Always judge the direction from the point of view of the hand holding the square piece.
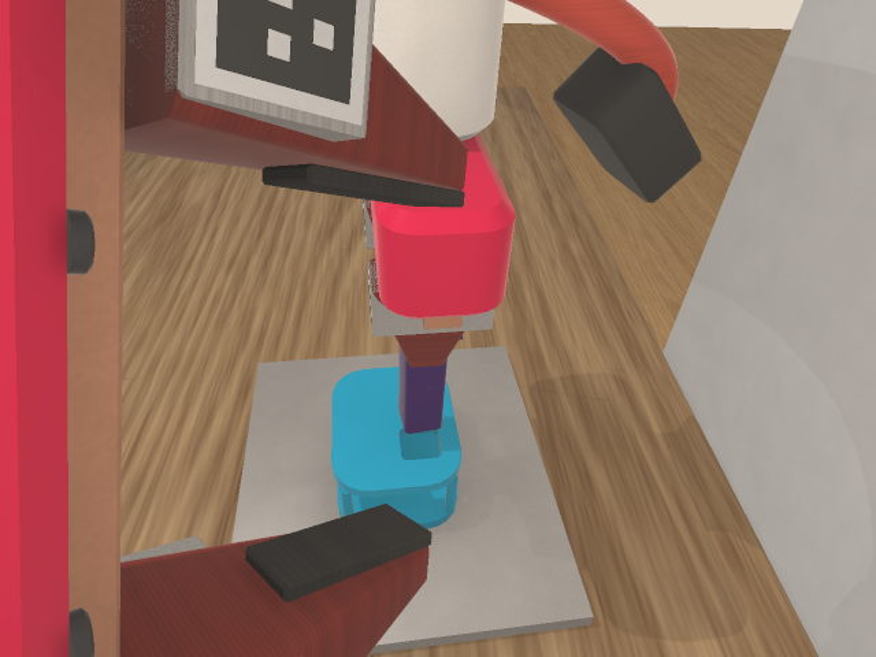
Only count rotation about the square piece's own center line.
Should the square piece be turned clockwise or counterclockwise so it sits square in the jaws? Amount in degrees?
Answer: clockwise, 7°
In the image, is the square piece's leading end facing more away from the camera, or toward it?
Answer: away
